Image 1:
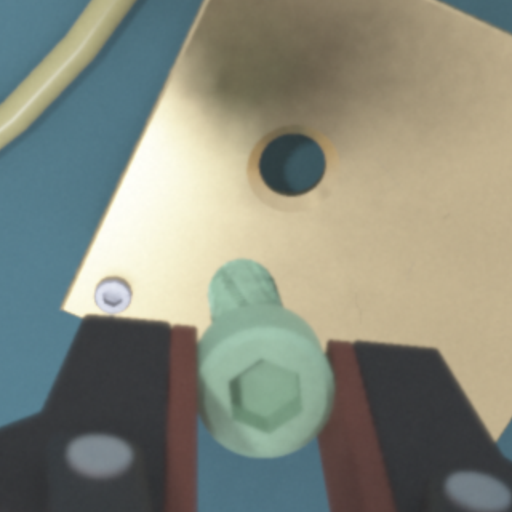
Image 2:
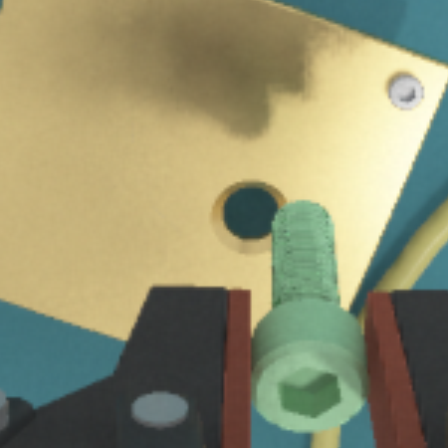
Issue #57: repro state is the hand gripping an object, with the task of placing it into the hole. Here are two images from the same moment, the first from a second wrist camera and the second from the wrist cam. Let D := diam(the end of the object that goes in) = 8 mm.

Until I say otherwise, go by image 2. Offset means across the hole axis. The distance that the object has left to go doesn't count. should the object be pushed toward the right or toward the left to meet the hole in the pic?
toward the left
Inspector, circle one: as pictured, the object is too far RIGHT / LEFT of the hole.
Right
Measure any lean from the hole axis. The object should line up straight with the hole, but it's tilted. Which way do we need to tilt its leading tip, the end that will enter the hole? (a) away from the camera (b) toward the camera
a
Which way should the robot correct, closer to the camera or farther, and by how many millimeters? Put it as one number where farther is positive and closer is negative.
+7.3 mm
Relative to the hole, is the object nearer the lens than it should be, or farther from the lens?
Nearer
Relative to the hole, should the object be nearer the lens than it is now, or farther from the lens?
Farther
